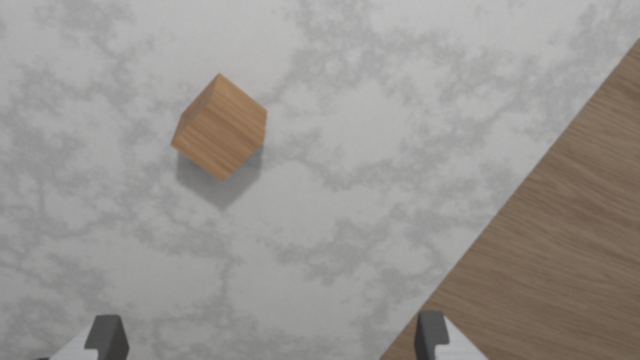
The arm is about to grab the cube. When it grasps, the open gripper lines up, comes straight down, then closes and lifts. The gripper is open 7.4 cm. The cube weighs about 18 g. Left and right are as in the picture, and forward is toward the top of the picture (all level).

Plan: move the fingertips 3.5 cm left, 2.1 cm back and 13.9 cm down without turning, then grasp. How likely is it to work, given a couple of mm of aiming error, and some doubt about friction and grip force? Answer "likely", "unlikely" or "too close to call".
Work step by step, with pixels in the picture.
Open fingertips: (137, 131) and (292, 130)
Their height above the table: 1.9 cm
Way in: clear.
The fingers overlap it by 1.2 cm from their tips.
Width at the pads: 4.2 cm
Once gripped, the pads press on it head-on.
Weight: about 18 g
Center of mass: (220, 127), 0.1 cm horizontally from the middle of where it's gripped
The pads can hold that.
Answer: likely
